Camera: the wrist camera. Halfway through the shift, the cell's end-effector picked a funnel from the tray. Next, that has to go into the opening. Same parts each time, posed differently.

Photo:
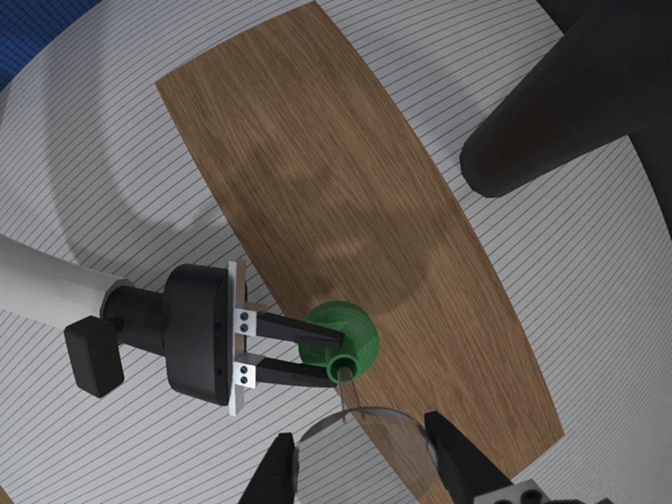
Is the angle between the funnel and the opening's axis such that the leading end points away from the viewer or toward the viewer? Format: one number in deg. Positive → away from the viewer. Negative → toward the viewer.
0
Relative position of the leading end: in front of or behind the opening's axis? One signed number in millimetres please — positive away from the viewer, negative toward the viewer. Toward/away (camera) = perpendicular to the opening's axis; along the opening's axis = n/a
-2.8
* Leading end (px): [344, 373]

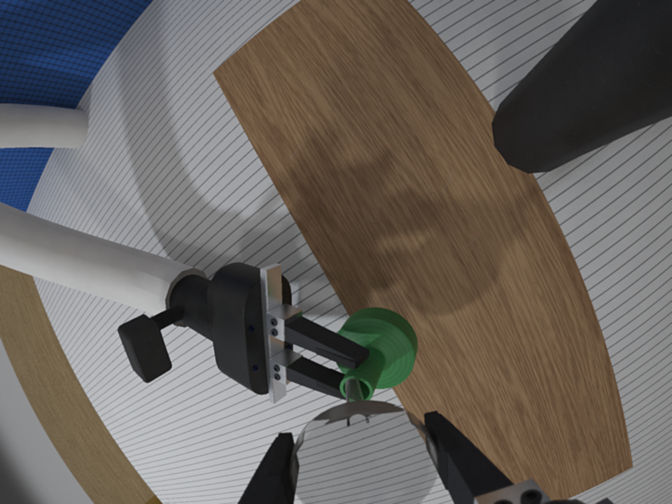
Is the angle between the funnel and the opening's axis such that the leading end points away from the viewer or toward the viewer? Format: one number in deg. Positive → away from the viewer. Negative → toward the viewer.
22
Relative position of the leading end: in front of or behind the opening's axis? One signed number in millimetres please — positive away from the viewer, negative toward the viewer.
-6.3
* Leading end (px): [352, 383]
